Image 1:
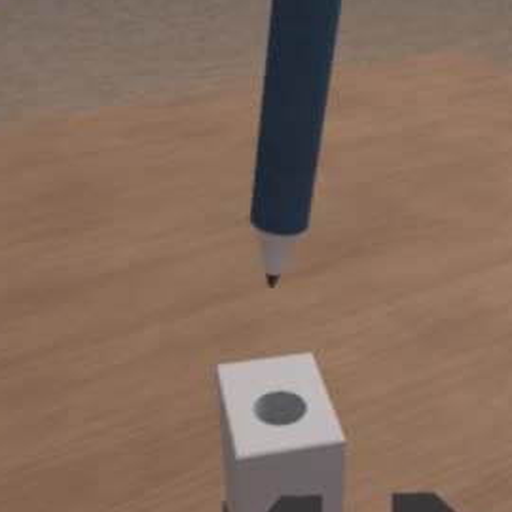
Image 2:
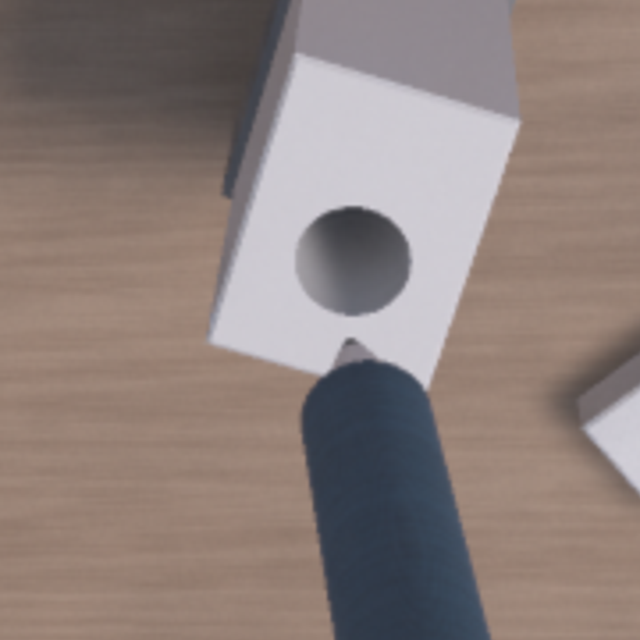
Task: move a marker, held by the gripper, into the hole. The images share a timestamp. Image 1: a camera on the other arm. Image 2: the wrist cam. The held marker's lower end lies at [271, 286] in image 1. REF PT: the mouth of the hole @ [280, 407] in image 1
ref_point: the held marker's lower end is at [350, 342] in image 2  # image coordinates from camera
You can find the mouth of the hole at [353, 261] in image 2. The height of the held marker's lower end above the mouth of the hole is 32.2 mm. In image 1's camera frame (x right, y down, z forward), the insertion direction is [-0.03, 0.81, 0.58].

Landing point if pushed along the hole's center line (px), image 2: [357, 229]
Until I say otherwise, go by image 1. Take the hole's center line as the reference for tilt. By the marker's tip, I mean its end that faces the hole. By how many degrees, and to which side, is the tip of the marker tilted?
7° to the left
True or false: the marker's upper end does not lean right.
false
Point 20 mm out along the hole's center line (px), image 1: [278, 340]
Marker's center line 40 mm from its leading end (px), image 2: [393, 549]
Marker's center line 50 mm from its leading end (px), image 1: [299, 59]
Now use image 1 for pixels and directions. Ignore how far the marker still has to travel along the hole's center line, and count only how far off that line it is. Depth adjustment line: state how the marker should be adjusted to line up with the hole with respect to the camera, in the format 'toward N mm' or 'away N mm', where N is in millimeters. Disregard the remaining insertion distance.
toward 3.6 mm
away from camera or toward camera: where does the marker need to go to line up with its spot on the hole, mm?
toward camera, 3.6 mm
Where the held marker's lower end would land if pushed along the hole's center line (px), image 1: [274, 398]
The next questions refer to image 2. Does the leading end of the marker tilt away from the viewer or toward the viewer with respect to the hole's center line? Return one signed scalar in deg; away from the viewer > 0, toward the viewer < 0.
-3
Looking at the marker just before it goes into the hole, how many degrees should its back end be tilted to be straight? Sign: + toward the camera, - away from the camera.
+3°
